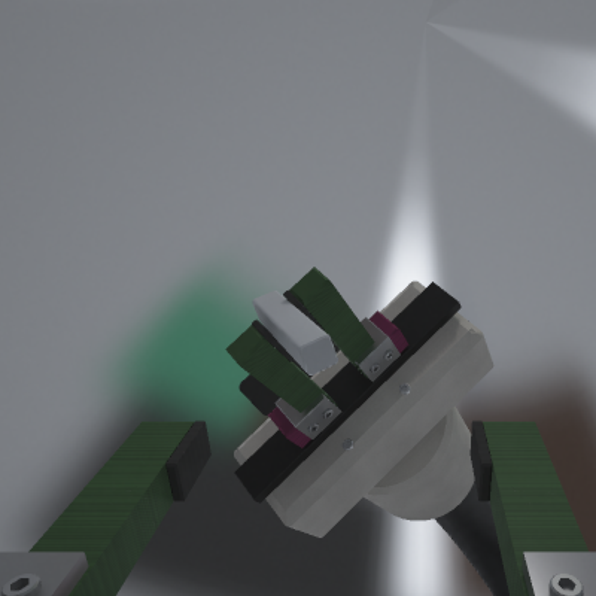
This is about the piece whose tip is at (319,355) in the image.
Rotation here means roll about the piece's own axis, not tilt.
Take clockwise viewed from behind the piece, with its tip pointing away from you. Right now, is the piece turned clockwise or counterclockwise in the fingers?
Counterclockwise
